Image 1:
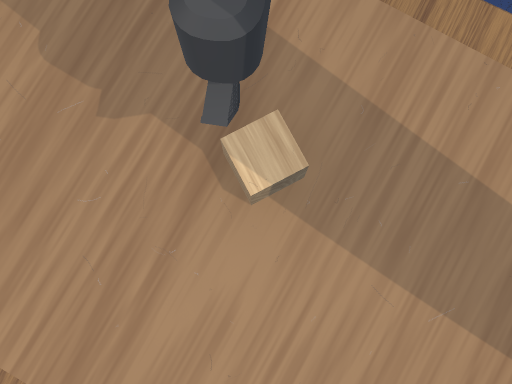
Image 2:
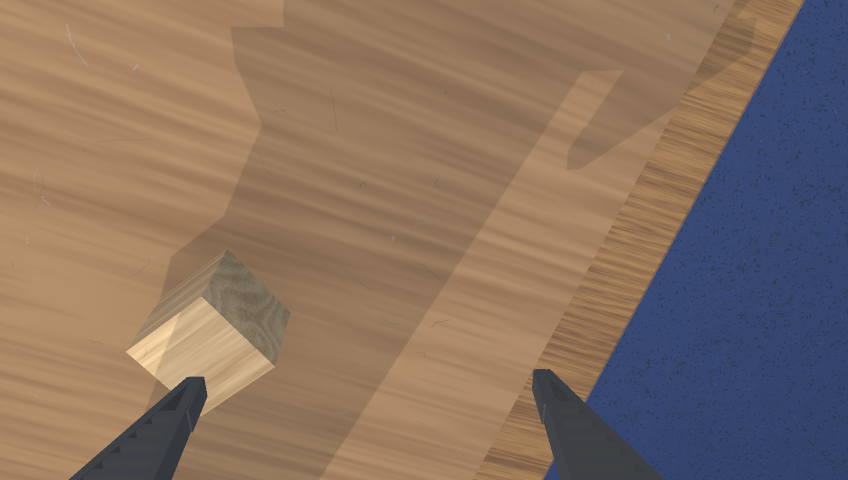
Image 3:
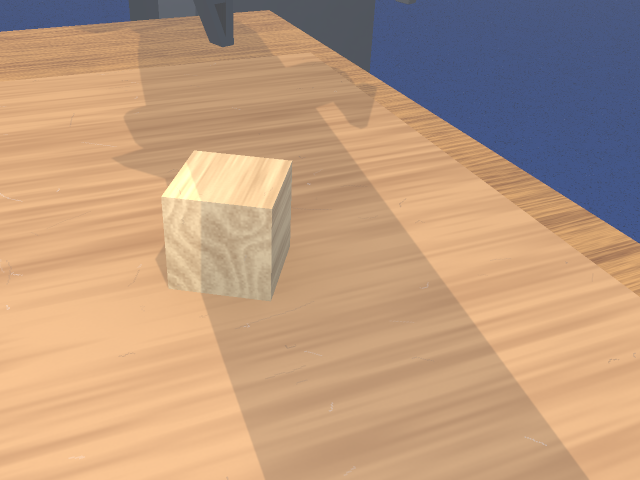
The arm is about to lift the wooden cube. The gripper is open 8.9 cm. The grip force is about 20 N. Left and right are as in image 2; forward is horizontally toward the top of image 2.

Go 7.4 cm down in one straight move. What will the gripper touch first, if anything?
The wooden cube
